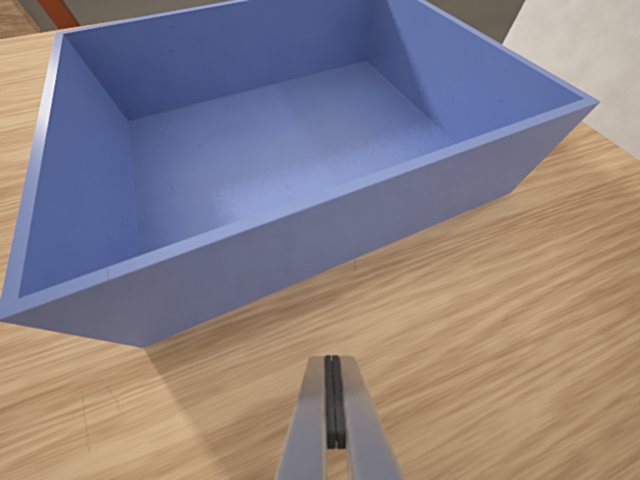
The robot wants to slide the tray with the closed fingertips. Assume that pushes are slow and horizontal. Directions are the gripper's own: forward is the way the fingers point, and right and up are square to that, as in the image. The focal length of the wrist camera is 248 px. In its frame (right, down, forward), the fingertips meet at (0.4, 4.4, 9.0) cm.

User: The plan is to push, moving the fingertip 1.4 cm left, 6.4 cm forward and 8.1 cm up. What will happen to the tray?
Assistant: It slides along with almost no turn.

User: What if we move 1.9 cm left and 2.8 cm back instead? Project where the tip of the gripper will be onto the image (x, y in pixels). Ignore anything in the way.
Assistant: (259, 431)

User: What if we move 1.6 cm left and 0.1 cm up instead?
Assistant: (288, 359)

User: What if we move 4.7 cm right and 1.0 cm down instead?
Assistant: (459, 386)

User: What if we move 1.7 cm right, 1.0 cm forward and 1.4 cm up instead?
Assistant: (373, 312)

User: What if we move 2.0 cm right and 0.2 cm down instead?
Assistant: (386, 365)
